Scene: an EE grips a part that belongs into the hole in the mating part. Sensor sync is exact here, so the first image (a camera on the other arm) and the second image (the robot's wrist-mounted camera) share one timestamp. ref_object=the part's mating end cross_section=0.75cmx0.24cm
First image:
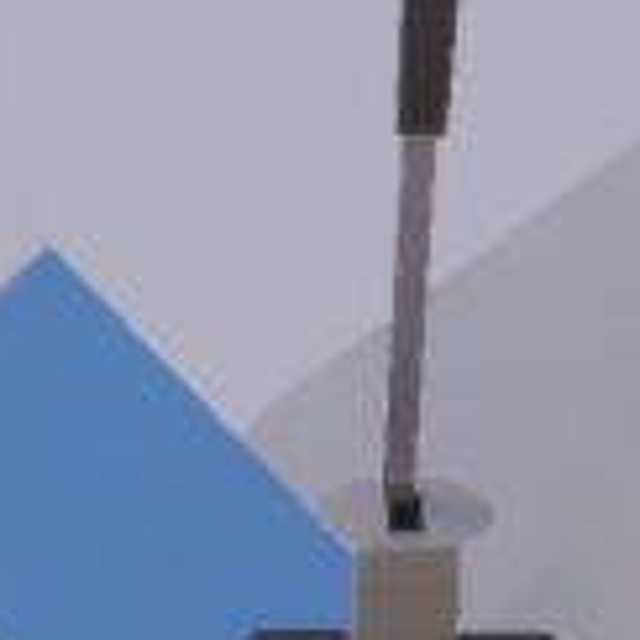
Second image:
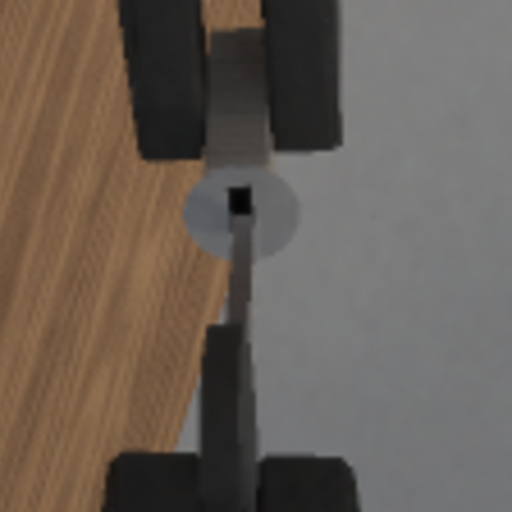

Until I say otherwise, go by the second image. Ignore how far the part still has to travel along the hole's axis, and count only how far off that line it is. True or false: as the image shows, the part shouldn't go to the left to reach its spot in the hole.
False

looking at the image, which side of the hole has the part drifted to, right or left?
right

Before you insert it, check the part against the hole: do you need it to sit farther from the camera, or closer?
Closer

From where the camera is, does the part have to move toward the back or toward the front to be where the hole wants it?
front

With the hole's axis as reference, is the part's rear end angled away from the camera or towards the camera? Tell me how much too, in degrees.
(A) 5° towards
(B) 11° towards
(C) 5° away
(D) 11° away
A

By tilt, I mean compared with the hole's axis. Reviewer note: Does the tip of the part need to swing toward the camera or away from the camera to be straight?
The tip needs to swing 5° toward the camera.

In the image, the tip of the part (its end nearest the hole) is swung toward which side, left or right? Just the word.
right
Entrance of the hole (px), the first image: (405, 512)
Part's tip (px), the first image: (397, 493)
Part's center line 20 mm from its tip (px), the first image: (411, 253)
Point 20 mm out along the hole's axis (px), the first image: (410, 261)
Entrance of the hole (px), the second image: (241, 214)
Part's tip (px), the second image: (248, 230)
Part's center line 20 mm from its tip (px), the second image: (241, 328)
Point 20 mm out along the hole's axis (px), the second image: (241, 324)
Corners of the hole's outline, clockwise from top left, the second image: (227, 187), (250, 185), (256, 241), (232, 242)
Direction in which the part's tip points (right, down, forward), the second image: [0.07, -0.37, 0.93]
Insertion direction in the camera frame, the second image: [0.03, -0.45, 0.89]
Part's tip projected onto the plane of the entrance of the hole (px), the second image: (248, 226)
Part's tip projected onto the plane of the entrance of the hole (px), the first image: (396, 502)

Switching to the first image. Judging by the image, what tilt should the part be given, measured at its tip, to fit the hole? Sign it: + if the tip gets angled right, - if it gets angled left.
2°
